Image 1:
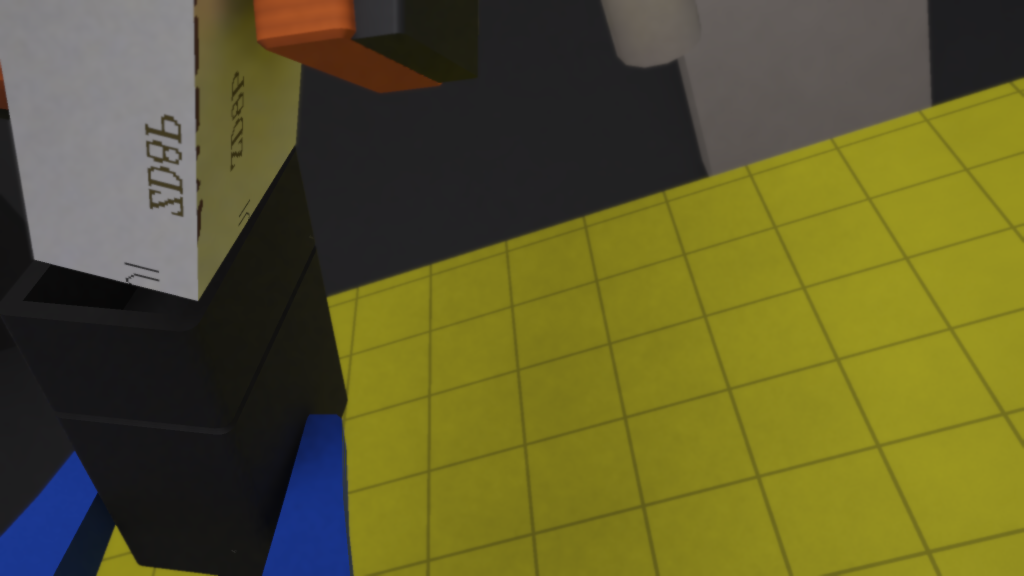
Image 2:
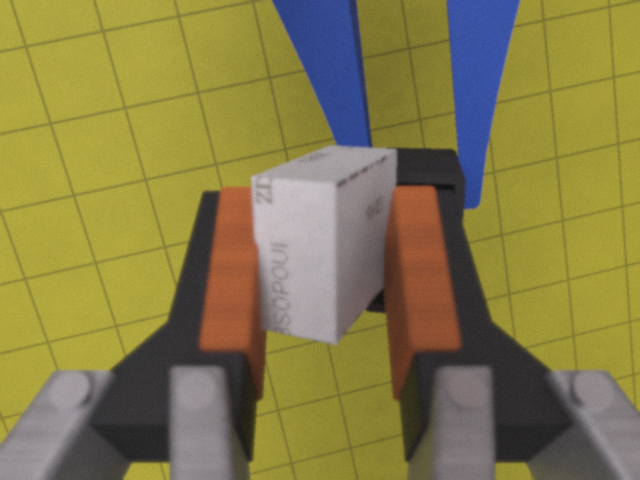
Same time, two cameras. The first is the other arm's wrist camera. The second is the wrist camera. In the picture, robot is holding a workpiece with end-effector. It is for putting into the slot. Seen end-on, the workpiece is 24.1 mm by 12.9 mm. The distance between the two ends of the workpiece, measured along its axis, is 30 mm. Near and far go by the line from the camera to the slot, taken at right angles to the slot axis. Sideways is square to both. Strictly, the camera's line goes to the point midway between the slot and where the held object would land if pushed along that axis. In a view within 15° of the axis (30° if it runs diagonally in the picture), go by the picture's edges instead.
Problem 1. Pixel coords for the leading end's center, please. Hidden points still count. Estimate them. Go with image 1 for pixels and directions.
(180, 198)
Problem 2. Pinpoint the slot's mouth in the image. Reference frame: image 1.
(161, 219)
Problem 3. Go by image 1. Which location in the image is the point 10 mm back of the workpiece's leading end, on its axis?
(177, 100)
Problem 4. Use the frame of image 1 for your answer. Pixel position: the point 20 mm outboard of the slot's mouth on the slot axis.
(100, 45)
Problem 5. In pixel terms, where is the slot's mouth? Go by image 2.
(412, 246)
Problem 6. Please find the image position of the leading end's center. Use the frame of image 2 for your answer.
(362, 210)
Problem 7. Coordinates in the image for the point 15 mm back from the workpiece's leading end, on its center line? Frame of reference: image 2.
(332, 233)
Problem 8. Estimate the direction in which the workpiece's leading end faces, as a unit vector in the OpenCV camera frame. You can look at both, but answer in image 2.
[0.41, -0.29, 0.87]
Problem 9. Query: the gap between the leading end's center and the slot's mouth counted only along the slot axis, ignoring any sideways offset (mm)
10.9
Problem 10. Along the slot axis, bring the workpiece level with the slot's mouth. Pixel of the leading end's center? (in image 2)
(368, 198)
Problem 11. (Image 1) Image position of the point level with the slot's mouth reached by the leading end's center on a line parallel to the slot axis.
(210, 290)
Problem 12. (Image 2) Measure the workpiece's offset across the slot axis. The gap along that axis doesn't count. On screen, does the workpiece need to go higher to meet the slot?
No
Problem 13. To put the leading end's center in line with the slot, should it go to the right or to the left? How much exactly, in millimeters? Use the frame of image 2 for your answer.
9.4 mm right
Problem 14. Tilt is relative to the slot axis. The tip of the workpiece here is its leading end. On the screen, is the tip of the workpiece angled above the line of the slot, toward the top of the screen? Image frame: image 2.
Yes
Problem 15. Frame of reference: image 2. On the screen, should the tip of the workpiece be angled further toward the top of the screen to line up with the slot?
No
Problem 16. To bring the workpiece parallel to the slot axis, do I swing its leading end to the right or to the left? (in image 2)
Left
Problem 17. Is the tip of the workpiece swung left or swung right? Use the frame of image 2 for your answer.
It's swung right.
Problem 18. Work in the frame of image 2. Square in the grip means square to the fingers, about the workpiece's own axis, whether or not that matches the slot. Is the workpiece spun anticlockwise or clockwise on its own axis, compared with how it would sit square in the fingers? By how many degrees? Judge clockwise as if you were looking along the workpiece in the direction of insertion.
1 degree anticlockwise
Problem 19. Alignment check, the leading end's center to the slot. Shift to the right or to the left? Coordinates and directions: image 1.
Left
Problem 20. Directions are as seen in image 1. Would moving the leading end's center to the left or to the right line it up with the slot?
Left
